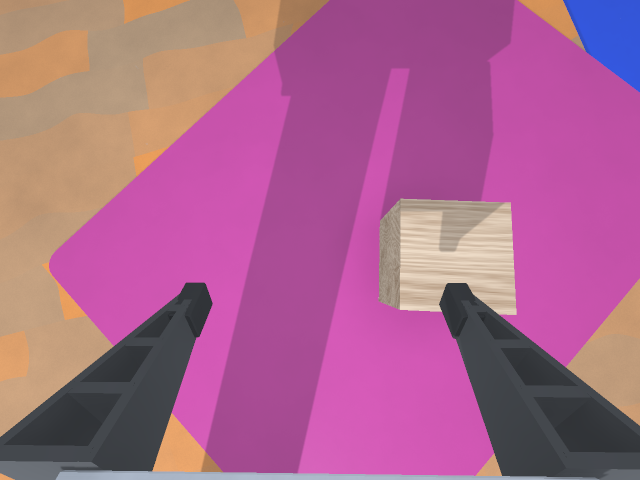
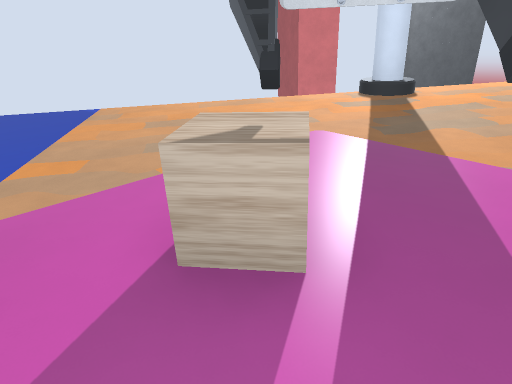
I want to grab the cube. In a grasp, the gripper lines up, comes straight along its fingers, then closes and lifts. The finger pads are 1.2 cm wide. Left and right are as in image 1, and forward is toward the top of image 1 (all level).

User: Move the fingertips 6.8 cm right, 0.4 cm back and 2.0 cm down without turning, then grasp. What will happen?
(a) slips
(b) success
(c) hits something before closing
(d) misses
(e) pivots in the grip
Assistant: b
